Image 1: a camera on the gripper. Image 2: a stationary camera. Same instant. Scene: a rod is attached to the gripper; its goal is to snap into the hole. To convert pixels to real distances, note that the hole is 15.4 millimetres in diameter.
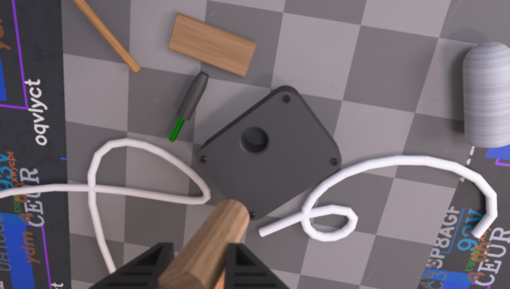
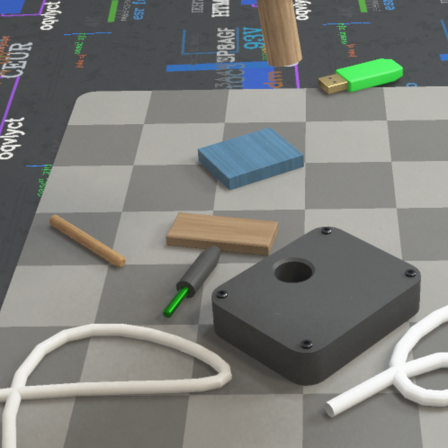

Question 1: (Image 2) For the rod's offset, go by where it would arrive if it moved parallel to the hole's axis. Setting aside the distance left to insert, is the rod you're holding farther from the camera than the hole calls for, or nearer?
Farther
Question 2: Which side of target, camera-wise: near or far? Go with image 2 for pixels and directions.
Far.
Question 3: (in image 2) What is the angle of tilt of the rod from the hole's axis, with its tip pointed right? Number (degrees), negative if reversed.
8
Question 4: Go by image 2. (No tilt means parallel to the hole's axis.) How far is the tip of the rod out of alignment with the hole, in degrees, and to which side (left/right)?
8 degrees, right
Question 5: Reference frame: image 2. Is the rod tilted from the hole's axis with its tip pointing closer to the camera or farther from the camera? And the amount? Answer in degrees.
closer, 7°
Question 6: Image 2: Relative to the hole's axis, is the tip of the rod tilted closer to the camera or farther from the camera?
closer
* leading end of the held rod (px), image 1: [231, 216]
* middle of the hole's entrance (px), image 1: [254, 141]
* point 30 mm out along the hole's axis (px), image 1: [248, 162]
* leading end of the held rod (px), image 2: [284, 60]
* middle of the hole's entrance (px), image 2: [293, 270]
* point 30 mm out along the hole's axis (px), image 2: [291, 207]
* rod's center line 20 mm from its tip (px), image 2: [275, 7]
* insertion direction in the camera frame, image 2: [0.02, 0.83, 0.56]
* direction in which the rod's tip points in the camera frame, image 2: [0.16, 0.87, 0.46]
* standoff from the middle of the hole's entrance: 0.090 m
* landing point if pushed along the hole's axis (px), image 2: [291, 262]
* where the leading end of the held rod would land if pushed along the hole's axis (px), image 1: [254, 131]
